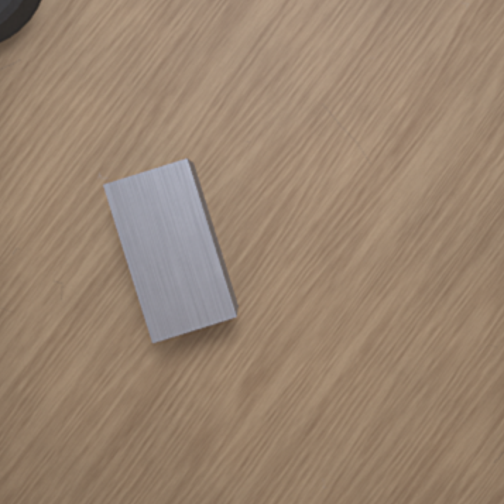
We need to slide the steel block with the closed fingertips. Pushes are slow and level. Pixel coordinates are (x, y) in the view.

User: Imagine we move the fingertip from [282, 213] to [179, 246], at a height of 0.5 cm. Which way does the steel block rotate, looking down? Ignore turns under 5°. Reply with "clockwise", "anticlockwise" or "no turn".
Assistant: no turn
